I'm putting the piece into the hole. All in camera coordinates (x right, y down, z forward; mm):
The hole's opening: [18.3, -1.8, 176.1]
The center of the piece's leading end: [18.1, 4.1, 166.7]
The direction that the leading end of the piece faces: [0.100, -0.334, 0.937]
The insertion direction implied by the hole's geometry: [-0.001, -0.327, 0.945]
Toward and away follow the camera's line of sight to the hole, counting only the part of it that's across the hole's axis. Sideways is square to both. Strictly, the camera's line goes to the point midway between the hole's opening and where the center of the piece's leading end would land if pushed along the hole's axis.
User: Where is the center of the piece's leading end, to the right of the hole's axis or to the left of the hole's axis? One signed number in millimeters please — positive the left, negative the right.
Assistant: 0.9
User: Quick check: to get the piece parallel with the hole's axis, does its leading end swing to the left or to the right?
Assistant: left
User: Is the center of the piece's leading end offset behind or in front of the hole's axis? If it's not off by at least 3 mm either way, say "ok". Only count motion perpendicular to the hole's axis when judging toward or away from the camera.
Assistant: ok
